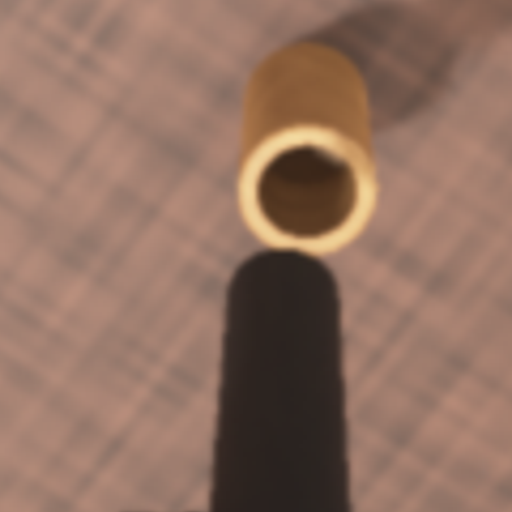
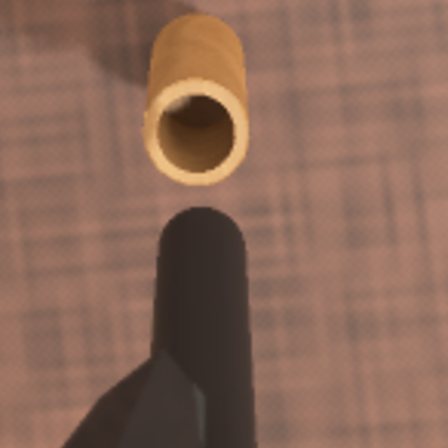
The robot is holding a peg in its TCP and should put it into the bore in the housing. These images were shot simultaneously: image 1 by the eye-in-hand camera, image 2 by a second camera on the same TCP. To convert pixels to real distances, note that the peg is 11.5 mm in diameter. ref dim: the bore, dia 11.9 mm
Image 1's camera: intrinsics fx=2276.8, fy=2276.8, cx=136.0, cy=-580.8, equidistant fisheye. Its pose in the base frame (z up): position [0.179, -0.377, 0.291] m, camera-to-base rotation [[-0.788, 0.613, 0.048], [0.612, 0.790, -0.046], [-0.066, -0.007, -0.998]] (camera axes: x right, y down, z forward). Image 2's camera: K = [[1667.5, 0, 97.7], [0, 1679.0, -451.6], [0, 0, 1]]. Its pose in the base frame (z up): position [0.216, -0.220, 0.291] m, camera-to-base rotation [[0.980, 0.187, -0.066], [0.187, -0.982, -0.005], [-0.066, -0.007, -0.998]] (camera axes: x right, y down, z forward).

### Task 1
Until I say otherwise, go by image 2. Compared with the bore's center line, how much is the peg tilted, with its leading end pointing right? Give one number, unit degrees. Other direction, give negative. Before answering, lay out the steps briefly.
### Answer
Leading end at (202, 245)
30 mm back along its center line: (201, 354)
If it were straight, that would be at (201, 354)
The difference has a component of 0.0 px right
At about 8.89 px/mm, that's 0.0 / 8.89 = 0.0 mm
Its rear end leans asin(0.0 / 30) = 0° that way
Answer: 0
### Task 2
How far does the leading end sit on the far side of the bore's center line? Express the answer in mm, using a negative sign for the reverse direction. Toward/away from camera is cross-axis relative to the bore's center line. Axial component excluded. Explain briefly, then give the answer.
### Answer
Image 2: leading end at (202, 245), bore at (196, 133)
Image 1: leading end at (283, 292), bore at (307, 191)
Let g be the gap along the axis, d the offset away from image 2's camera, and s the offset to the right in image 2
s ≈ 1.1 mm
In image 2 it looks 13.7 mm out along the axis: 0.32 g + 0.95 d - 0.01 s = 13.7
In image 1 it looks 10.4 mm out along the axis: 0.33 g - 0.66 d + 0.68 s = 10.4
Solving: g = 34.7 mm, d = 2.7 mm
Answer: 2.7
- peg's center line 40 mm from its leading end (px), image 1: (280, 461)
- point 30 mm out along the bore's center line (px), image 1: (309, 284)
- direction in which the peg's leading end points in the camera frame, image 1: [0.07, 0.01, 1.00]
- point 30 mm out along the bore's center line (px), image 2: (194, 210)
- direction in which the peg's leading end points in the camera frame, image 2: [0.07, 0.01, 1.00]
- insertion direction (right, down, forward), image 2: [0.07, 0.01, 1.00]
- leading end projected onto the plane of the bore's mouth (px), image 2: (202, 151)
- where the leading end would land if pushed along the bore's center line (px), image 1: (284, 183)
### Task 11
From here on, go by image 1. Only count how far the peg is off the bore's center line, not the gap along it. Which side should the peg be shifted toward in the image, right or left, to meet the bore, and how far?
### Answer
Right, 2.7 mm
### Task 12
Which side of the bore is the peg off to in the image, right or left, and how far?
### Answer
Left, 2.7 mm
